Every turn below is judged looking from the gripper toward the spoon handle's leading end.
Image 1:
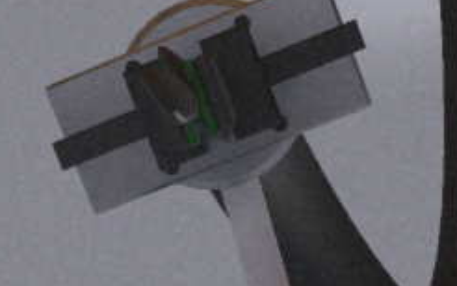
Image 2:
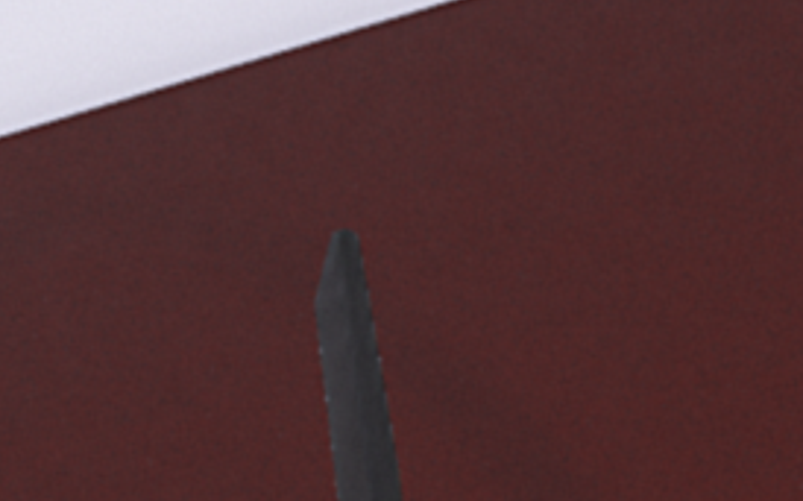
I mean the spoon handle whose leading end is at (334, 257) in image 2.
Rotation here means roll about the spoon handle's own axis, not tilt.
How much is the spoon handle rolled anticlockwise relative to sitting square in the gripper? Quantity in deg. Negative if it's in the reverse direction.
-15.4
